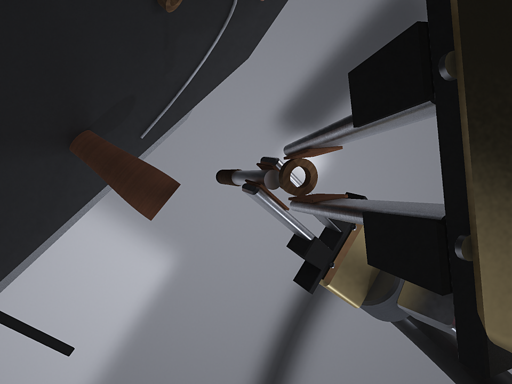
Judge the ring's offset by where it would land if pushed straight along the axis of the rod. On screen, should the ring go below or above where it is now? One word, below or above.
below
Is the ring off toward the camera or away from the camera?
away from the camera
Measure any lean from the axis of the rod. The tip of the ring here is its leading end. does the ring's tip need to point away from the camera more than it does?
no
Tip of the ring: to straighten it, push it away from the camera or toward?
Toward
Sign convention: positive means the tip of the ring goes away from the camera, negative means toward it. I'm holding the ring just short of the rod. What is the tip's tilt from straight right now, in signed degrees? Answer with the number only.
7
